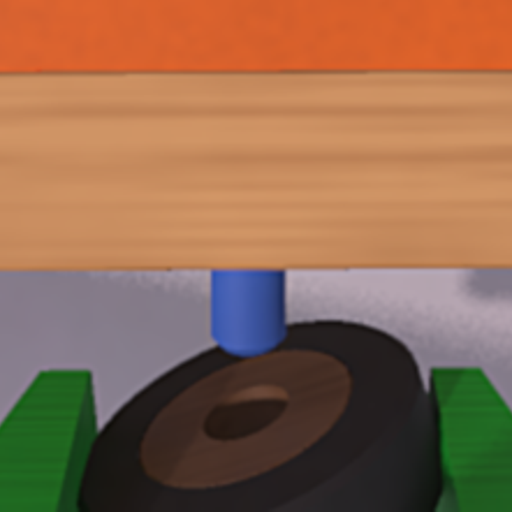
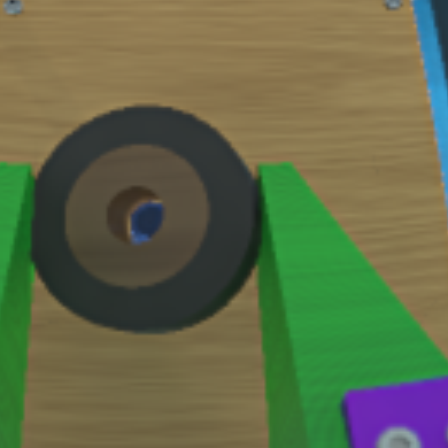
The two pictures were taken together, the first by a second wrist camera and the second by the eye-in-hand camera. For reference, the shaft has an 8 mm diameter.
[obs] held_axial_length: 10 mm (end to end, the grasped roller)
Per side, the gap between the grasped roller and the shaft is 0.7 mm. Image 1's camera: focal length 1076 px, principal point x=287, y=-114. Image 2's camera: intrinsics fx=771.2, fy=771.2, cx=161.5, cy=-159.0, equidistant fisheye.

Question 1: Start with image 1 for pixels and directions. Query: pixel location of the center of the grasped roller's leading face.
x=245, y=412
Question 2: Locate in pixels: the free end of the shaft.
x=248, y=342
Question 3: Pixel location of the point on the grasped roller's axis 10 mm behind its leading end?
x=274, y=500
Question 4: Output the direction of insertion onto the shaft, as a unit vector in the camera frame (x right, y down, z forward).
[0.00, -1.00, -0.05]
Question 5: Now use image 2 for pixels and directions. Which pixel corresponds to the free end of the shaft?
x=152, y=222
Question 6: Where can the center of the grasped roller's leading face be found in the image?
x=154, y=226
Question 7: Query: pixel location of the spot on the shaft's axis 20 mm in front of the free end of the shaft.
x=152, y=195
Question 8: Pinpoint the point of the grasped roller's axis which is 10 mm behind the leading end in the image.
x=134, y=214
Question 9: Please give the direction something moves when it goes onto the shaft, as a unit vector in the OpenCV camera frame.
[-0.01, 0.65, 0.76]
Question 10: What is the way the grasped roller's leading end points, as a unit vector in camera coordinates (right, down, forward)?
[0.29, 0.62, 0.73]
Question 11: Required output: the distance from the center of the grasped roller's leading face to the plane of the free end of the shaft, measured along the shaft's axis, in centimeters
0.6 cm
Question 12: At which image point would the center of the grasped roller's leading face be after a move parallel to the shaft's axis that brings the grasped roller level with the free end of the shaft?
x=154, y=234
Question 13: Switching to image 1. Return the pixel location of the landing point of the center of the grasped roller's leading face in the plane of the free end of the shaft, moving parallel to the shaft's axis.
x=245, y=352
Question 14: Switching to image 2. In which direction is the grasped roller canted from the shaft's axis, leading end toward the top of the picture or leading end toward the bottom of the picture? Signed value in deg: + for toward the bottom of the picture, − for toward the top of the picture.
0
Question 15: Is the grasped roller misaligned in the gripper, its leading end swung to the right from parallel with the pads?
yes
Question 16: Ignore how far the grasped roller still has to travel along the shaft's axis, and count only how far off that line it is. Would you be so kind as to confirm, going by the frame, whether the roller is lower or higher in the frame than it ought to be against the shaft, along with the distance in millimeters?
Lower, 2 mm
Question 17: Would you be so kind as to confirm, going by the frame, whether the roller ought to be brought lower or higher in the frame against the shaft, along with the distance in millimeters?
Higher, 2 mm
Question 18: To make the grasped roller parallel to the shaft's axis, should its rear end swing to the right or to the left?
right
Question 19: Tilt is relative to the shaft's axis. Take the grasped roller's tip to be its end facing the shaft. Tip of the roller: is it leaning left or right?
Right.
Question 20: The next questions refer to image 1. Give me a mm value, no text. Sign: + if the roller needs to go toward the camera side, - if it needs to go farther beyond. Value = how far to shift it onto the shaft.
-2
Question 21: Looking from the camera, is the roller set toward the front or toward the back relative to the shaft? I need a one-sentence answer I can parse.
It is set toward the front.
